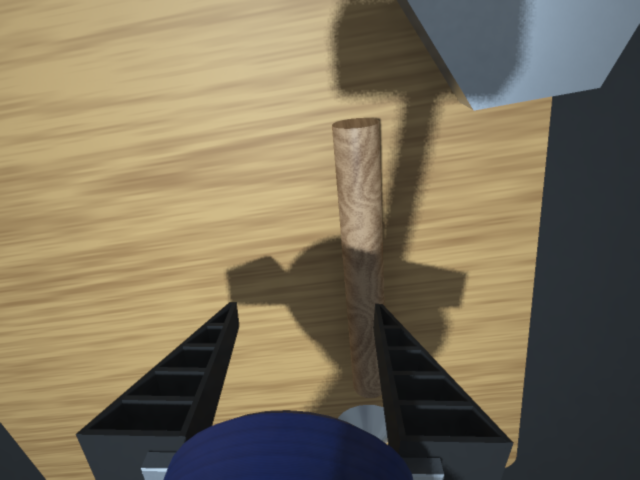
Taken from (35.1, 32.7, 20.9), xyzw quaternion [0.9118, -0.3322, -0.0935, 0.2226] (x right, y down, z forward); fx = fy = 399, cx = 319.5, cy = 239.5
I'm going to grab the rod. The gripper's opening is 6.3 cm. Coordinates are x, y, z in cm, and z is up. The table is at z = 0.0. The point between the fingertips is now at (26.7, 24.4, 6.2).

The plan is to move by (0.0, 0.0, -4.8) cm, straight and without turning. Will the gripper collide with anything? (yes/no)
yes

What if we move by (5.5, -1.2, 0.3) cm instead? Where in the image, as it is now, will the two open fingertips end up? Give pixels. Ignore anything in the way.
(347, 271) and (497, 273)

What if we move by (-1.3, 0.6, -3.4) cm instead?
(227, 280) and (342, 281)

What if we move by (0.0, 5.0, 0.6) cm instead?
(147, 247) and (301, 248)

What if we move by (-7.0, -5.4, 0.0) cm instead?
(220, 435) and (331, 437)

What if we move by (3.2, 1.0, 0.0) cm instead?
(273, 261) and (420, 262)

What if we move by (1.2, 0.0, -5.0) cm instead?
(271, 247) and (382, 248)

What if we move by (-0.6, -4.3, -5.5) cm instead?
(298, 306) and (398, 307)
